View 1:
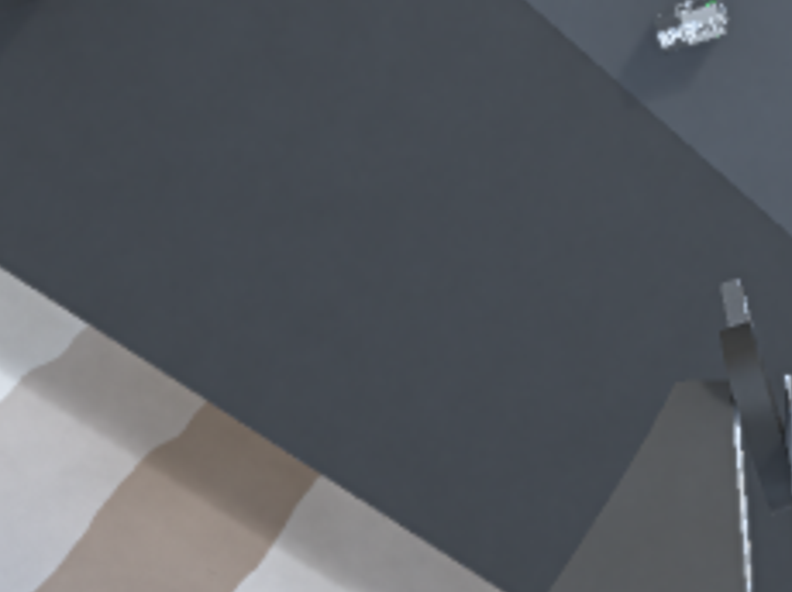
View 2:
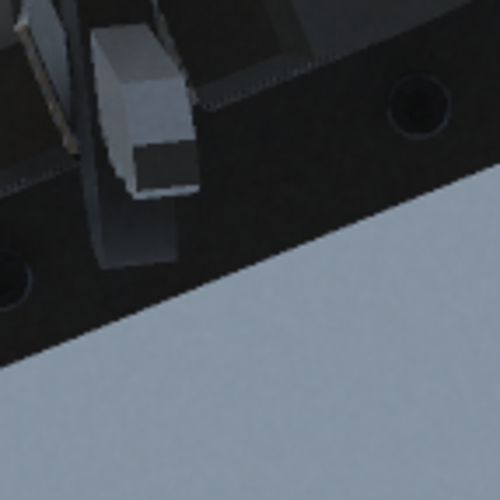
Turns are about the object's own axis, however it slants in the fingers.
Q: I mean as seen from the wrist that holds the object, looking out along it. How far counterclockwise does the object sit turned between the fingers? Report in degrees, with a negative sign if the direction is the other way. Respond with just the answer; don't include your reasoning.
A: 16
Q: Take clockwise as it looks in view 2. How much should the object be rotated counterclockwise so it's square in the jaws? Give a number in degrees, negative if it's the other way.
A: 16
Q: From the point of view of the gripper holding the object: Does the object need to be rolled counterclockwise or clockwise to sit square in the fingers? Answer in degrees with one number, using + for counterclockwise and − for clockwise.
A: -16
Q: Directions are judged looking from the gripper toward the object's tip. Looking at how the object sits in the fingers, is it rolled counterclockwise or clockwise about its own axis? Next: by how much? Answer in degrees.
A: 16° counterclockwise
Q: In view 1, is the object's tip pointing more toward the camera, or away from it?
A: Away
